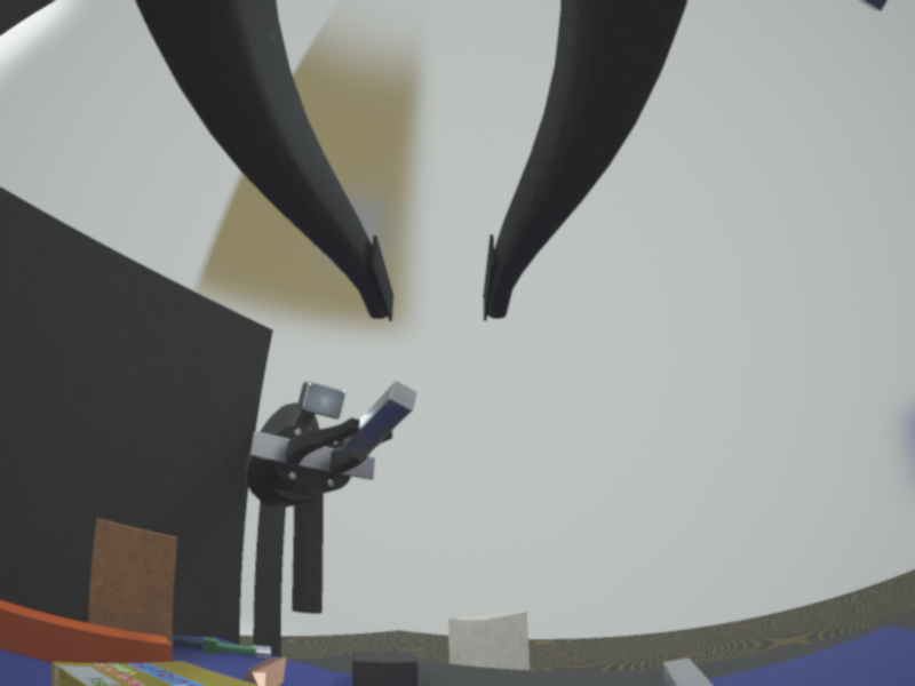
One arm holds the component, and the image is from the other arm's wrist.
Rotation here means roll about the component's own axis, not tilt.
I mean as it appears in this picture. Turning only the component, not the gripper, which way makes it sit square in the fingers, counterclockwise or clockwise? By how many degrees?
counterclockwise, 17°
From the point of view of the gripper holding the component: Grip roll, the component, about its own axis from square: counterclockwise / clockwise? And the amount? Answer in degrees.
counterclockwise, 17°
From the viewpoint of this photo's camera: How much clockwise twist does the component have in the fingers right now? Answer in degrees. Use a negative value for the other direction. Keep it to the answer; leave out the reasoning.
17
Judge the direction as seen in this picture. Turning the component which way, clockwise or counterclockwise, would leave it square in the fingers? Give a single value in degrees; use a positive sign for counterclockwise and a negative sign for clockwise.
17
